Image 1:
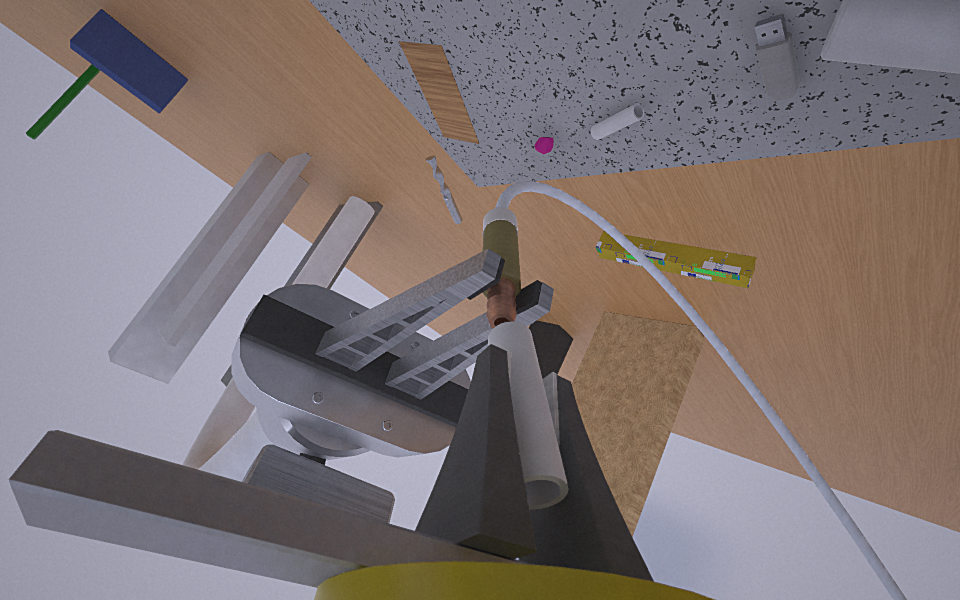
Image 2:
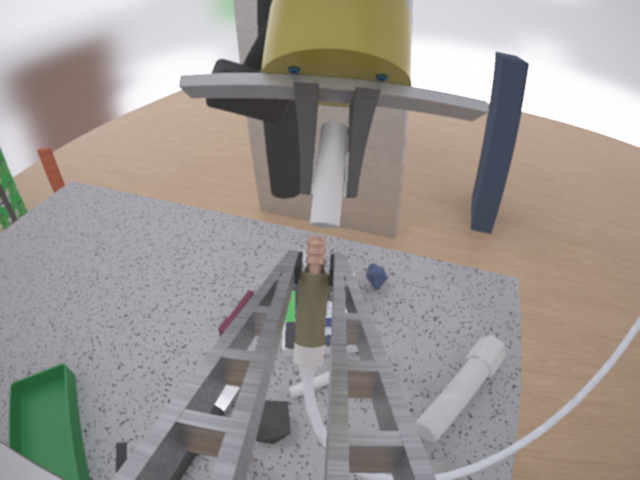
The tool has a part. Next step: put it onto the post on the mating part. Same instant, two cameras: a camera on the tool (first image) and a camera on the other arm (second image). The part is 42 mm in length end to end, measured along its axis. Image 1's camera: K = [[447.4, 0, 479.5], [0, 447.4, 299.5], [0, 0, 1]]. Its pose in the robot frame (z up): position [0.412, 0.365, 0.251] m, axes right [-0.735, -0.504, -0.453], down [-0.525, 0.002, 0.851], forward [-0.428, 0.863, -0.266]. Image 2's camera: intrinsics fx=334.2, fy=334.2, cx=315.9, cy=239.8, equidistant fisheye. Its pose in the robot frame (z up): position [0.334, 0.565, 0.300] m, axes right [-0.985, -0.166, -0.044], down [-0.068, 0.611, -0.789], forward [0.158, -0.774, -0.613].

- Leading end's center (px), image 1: x=509, y=338
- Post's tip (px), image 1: x=501, y=322
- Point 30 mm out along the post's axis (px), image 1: x=503, y=421
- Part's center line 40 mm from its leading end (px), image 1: x=535, y=481
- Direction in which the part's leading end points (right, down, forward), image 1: [-0.06, -0.60, 0.80]
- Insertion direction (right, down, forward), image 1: [0.03, -0.65, 0.76]
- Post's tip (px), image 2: x=317, y=236
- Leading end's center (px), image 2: x=324, y=225
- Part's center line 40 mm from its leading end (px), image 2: x=334, y=132
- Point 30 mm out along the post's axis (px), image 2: x=322, y=160
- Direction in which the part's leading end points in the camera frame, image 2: [-0.11, 0.99, -0.13]
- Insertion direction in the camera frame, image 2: [-0.07, 1.00, -0.02]
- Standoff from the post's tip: 4.2 mm
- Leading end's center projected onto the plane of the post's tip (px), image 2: x=323, y=236
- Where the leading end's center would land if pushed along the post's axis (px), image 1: x=509, y=326

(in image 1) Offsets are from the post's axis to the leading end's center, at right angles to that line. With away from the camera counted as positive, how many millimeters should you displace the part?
-1.4 mm

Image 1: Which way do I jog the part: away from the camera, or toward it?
toward

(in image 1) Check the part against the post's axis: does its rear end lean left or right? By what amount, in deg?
Right, 5°

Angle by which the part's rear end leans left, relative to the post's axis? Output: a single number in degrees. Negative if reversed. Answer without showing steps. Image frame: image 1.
-5

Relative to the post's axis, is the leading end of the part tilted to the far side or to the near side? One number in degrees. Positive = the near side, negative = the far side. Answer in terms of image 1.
-4

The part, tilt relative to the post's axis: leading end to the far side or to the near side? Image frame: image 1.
Far side
